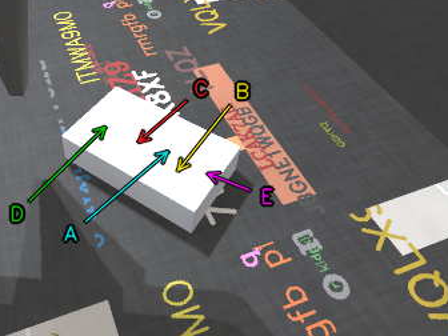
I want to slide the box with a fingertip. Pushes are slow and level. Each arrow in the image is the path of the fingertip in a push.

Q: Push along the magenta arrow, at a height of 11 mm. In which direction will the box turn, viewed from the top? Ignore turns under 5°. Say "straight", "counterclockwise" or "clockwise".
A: straight
